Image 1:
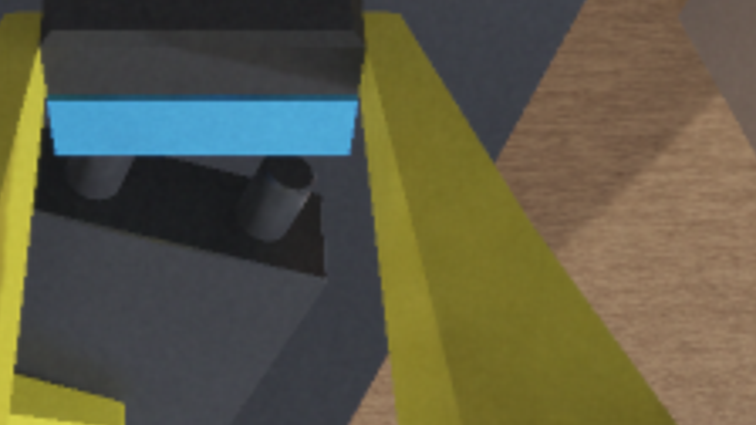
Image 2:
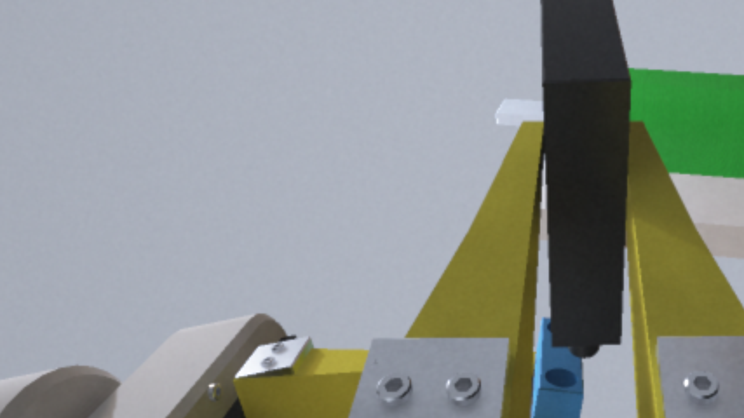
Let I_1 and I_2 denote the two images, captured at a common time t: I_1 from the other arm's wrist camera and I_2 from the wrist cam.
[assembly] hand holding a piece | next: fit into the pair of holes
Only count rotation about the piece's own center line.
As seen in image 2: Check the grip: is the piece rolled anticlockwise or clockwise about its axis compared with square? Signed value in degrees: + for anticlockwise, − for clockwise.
3
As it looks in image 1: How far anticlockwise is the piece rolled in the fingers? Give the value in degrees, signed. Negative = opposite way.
-3
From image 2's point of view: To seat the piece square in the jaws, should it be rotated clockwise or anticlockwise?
Clockwise
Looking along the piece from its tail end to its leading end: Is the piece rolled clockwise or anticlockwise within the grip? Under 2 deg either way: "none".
Anticlockwise
